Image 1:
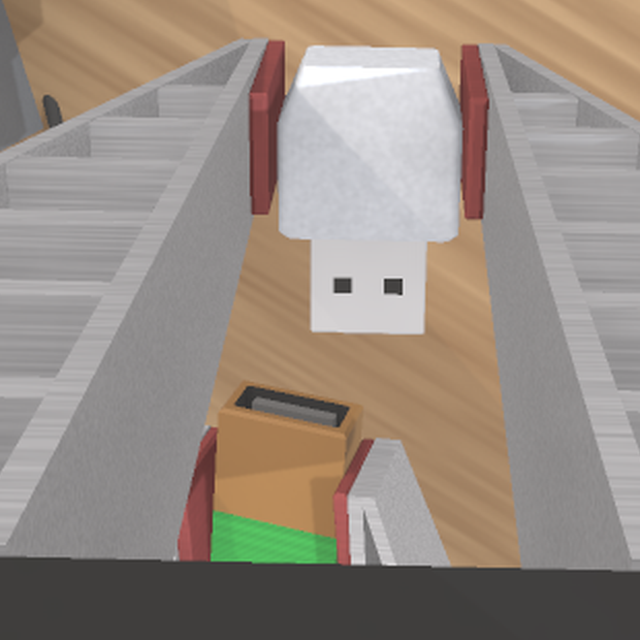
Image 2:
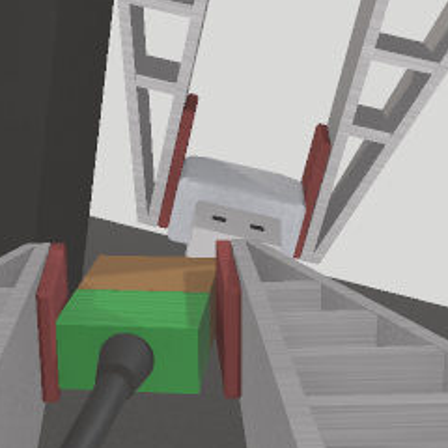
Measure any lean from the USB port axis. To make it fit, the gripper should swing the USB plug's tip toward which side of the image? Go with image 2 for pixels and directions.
Left

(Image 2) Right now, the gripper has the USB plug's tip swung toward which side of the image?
Right

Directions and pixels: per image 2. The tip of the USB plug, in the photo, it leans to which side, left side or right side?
right

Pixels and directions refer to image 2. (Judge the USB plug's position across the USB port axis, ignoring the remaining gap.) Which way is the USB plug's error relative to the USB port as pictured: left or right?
Right

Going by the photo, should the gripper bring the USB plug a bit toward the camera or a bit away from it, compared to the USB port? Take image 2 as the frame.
A bit away from the camera, 3 mm.

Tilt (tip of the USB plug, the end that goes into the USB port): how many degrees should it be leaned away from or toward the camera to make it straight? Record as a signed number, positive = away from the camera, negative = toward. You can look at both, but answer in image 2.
-1.9°
